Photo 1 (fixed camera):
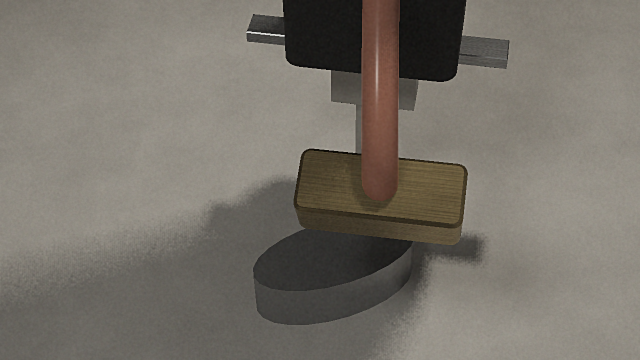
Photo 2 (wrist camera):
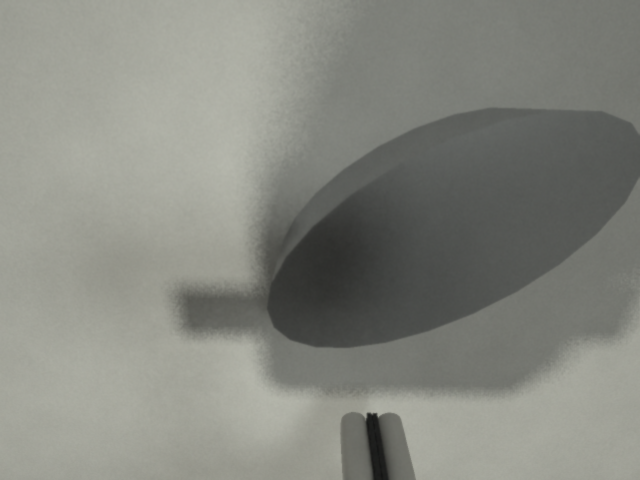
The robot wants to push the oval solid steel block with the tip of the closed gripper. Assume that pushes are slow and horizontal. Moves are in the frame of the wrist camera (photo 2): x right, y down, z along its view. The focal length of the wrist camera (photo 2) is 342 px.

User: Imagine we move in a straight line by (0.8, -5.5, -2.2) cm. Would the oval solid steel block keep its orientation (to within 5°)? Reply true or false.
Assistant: false

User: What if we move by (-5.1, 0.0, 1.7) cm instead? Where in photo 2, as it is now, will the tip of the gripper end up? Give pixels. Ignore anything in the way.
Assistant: (213, 399)

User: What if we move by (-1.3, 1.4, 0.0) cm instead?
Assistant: (324, 477)

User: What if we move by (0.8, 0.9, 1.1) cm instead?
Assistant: (390, 438)

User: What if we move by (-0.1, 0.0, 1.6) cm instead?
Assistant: (360, 401)
